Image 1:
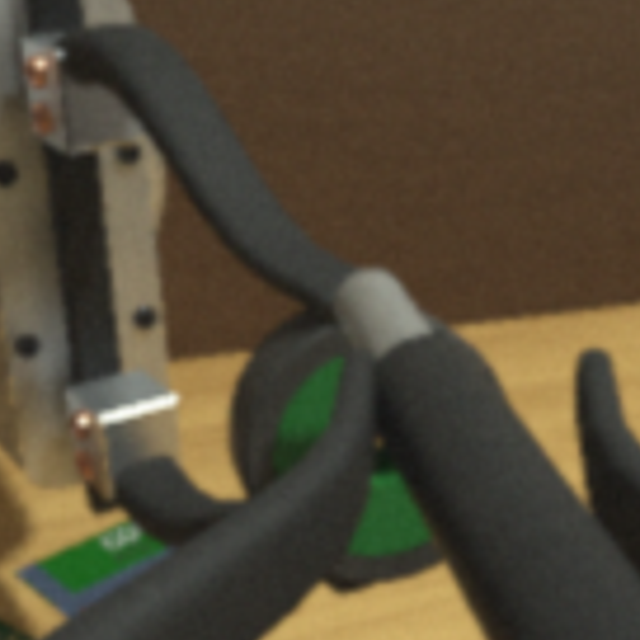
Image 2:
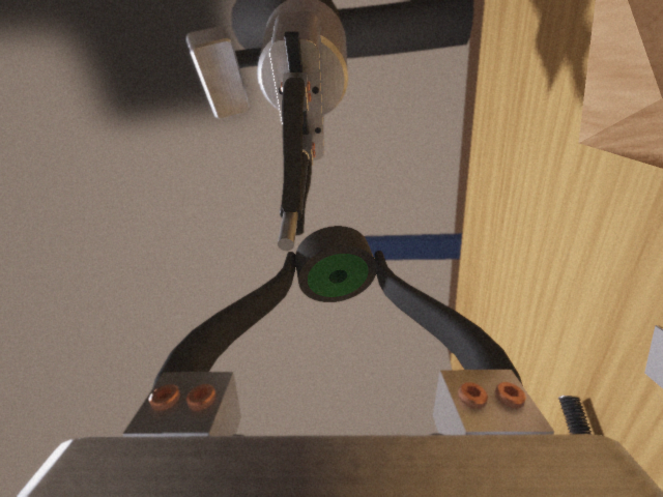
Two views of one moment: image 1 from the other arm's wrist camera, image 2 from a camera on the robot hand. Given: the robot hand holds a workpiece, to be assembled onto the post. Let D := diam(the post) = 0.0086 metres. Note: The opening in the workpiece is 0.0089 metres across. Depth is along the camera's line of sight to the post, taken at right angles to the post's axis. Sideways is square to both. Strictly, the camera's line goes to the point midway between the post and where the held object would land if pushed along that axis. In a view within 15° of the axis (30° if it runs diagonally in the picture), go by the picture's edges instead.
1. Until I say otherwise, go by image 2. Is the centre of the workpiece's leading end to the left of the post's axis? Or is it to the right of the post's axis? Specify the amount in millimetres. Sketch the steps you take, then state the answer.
Leading end at x=332, y=254, post at x=285, y=244
Gap along the axis ≈ 5.3 mm
Pushed straight on, it lands at x=332, y=247
Its miss has a component of 46.3 px to the right
Scale that way ≈ 1.95 px/mm
Offset = 46.3 / 1.95 = 23.7 mm
Final answer: 23.7 mm right
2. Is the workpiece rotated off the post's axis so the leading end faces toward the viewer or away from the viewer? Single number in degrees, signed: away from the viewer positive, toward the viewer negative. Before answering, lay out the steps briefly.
Leading end at x=332, y=254
10 mm back along its center line: x=335, y=268
If it were straight, that would be at x=332, y=268
The difference has a component of 0.5 px toward the viewer
At about 1.45 px/mm, that's 0.5 / 1.45 = 0.3 mm
Its rear end leans asin(0.3 / 10) = 2° that way, so its leading end points away from the viewer
Final answer: 2
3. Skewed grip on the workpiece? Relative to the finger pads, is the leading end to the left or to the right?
Left
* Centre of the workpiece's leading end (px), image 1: x=382, y=452
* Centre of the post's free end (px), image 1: x=369, y=303
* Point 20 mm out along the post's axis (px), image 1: x=336, y=251
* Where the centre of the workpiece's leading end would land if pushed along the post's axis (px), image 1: x=391, y=470
